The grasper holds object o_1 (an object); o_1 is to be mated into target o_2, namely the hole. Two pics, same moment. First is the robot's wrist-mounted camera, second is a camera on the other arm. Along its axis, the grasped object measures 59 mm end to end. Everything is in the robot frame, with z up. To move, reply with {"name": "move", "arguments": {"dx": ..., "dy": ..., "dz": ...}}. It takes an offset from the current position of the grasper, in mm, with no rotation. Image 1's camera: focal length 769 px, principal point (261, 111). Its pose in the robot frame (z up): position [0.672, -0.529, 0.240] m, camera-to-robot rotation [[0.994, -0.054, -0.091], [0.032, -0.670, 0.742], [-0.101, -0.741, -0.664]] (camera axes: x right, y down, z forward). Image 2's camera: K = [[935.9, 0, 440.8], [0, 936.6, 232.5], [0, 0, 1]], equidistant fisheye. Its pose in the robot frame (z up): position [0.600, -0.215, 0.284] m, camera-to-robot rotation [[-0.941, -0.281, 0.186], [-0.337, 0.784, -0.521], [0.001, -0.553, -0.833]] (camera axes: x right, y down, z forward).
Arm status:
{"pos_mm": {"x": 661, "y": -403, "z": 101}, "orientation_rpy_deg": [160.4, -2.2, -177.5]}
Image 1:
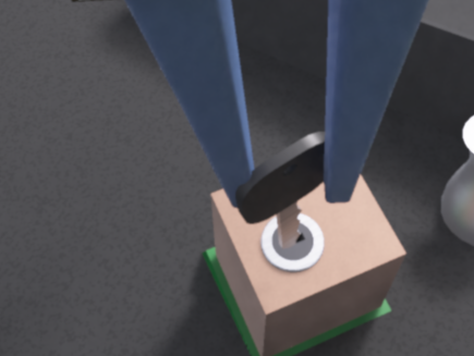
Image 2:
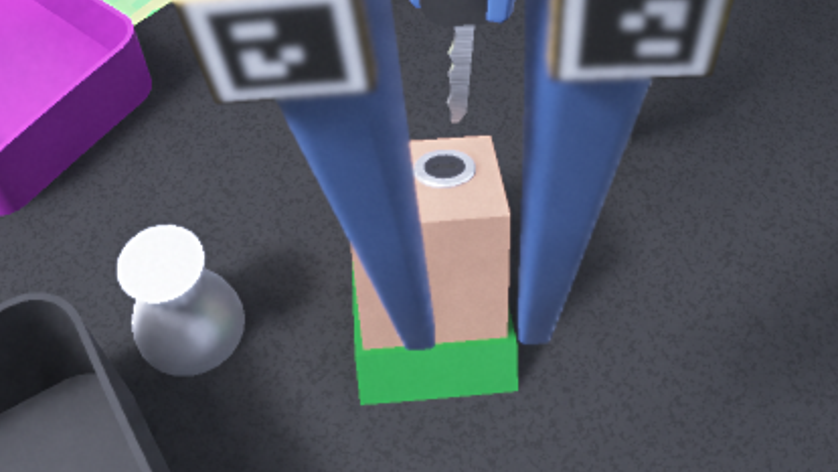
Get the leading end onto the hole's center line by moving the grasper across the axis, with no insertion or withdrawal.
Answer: {"name": "move", "arguments": {"dx": 1, "dy": 6, "dz": 2}}
